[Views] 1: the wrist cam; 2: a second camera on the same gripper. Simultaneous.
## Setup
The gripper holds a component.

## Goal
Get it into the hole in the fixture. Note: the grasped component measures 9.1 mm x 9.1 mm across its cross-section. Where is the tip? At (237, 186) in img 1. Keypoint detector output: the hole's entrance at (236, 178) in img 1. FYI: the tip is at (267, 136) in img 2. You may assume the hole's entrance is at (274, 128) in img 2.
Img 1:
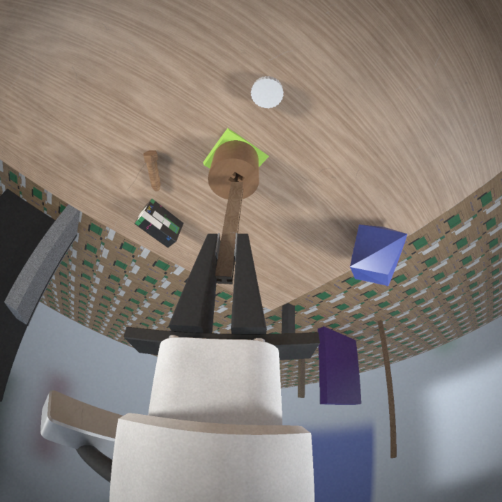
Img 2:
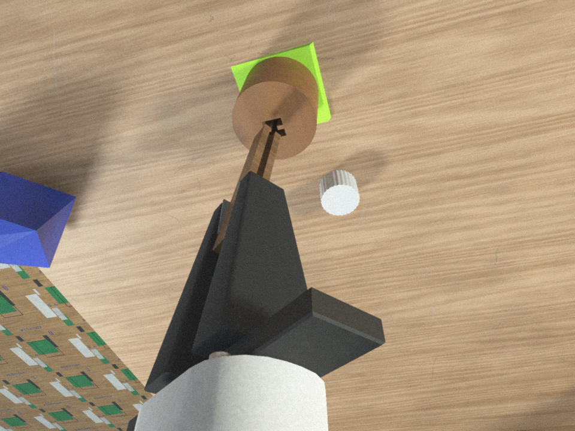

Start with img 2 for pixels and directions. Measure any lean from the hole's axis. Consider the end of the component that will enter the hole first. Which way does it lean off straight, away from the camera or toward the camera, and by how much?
Away from the camera, 3°

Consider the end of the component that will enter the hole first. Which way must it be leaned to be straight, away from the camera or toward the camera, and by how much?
Toward the camera, 3°

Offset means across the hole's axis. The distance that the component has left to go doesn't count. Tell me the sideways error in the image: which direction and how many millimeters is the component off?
Left, 2.2 mm

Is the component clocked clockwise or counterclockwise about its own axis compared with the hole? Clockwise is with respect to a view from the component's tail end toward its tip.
counterclockwise

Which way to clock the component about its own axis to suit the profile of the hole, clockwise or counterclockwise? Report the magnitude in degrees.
clockwise, 36°

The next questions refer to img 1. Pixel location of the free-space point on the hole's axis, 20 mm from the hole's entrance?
(234, 194)

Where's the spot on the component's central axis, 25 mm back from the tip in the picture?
(234, 208)

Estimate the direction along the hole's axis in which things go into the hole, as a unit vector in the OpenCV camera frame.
[0.01, -0.78, 0.62]

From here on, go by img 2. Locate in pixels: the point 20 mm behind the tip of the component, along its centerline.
(261, 156)

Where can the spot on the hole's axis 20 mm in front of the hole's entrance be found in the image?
(269, 149)

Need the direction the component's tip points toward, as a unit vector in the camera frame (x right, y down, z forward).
[0.10, -0.59, 0.80]

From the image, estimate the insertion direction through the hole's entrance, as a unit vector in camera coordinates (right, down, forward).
[0.09, -0.64, 0.76]

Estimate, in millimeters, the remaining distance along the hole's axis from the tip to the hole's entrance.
7.9 mm

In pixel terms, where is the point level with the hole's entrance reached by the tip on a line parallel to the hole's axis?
(269, 128)

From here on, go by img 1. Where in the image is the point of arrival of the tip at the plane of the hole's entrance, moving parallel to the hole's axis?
(238, 180)
